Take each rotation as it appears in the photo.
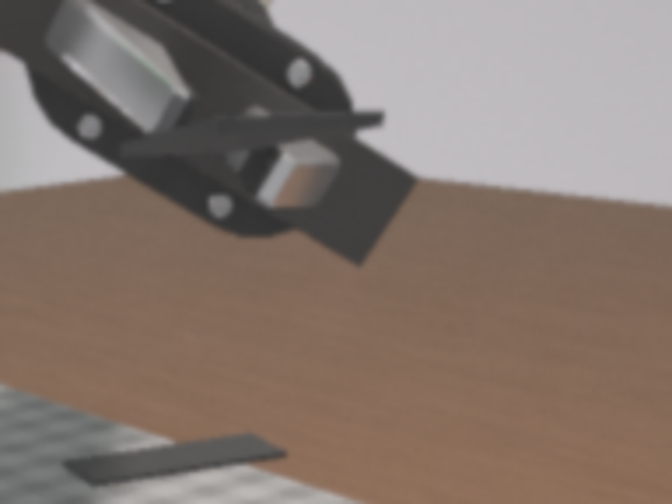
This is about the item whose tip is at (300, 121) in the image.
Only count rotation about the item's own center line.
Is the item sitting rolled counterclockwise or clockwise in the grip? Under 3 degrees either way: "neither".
counterclockwise
